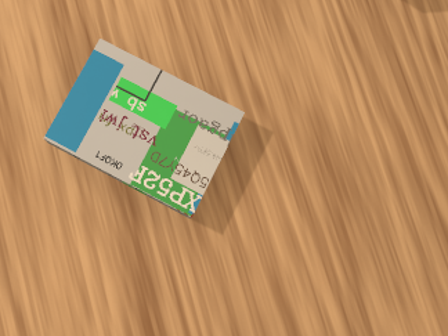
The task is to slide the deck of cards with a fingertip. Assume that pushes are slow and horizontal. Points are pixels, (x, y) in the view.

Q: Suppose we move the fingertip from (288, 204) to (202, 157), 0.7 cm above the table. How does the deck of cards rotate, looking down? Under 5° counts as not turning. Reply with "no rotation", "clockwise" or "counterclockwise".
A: no rotation
